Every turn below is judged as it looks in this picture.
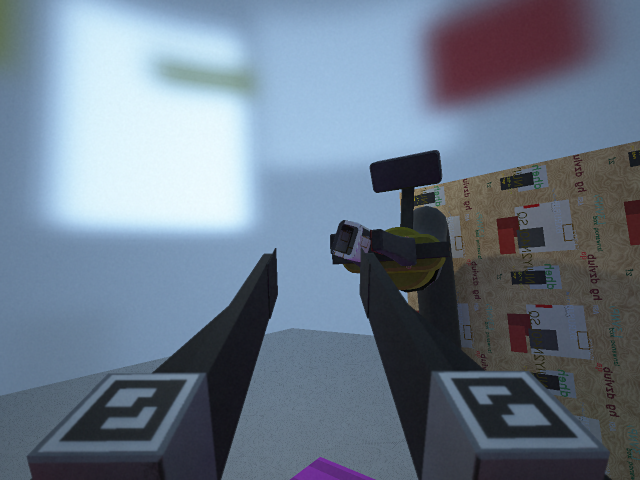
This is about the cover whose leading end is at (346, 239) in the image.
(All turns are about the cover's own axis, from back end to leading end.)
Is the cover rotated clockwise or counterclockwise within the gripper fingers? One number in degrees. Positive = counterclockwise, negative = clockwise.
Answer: -21
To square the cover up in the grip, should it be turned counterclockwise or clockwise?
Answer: Counterclockwise
